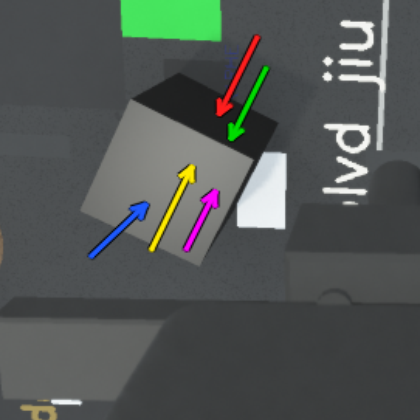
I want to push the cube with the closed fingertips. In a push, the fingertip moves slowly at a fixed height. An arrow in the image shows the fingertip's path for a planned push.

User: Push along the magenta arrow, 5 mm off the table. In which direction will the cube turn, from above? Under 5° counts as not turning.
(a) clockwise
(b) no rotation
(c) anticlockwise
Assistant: c
